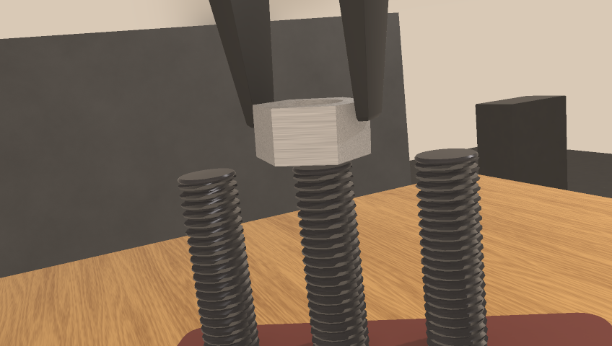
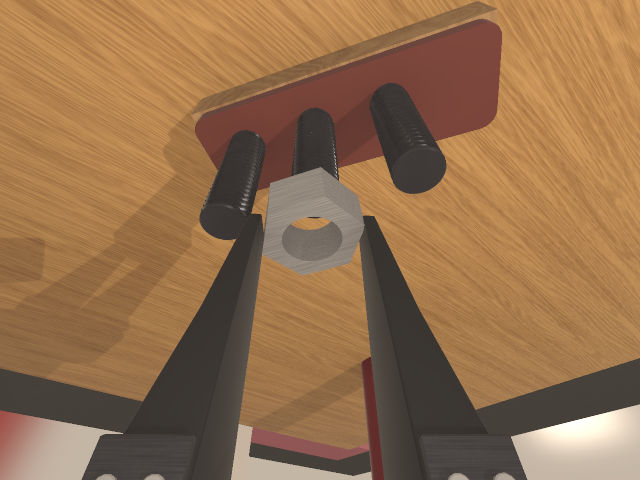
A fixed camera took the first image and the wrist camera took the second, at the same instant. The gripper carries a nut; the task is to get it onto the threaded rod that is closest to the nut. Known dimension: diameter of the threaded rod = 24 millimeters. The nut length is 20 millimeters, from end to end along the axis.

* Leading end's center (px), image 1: (312, 155)
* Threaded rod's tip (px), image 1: (321, 164)
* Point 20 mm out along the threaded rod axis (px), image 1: (316, 112)
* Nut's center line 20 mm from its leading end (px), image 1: (310, 103)
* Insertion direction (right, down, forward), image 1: [0.11, 0.98, 0.19]
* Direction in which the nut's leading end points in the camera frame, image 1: [0.06, 0.98, 0.21]
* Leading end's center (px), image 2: (310, 209)
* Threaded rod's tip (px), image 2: (314, 199)
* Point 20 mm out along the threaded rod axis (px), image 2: (314, 228)
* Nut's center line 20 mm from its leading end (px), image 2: (312, 239)
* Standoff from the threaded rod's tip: 3.9 mm
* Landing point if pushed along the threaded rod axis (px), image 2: (310, 204)
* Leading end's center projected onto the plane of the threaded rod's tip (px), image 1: (314, 165)
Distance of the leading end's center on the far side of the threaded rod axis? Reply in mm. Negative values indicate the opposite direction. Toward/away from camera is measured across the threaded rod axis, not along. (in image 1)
-1.3
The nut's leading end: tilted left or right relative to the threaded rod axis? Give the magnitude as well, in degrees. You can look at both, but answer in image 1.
Left, 3°
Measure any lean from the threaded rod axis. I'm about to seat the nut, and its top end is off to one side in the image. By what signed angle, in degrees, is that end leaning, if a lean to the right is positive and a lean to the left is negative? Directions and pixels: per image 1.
3°
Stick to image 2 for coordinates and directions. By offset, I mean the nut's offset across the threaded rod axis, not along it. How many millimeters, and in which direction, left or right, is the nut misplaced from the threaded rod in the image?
2.2 mm, left
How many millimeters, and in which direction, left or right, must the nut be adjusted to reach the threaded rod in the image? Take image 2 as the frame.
2.2 mm, right
